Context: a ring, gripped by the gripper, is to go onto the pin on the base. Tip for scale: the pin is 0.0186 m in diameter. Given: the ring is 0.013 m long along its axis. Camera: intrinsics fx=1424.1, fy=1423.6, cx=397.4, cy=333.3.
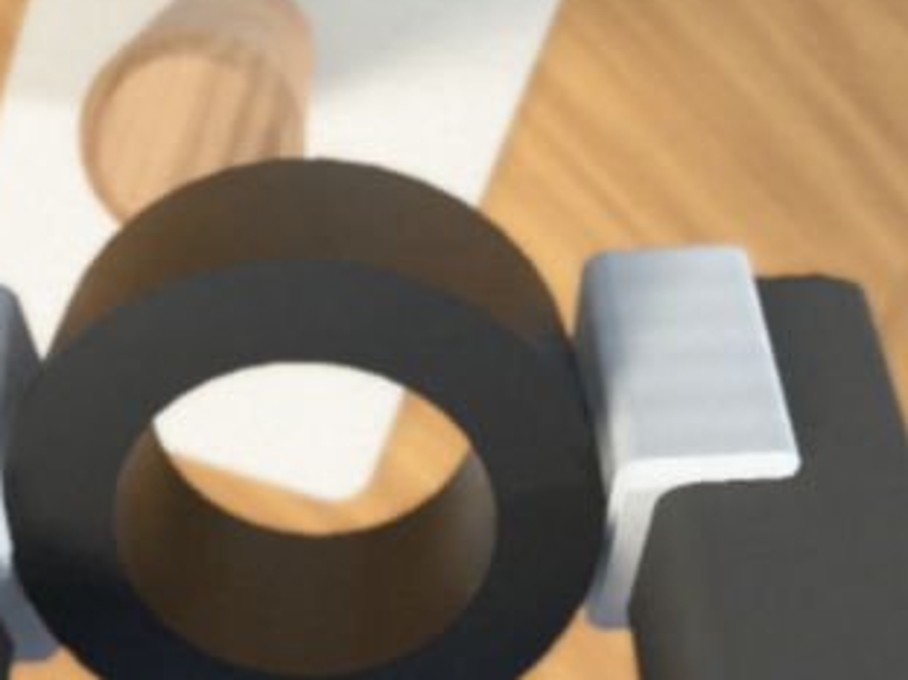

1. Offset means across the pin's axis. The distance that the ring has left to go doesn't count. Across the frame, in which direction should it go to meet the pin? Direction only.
left

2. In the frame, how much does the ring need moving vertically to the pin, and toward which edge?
8.3 mm, toward the top edge

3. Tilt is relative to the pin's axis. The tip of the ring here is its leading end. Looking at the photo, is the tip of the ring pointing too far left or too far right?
It's pointing too far right.

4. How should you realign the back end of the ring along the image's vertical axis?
Tilt it up

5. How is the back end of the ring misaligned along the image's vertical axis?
Tilted down
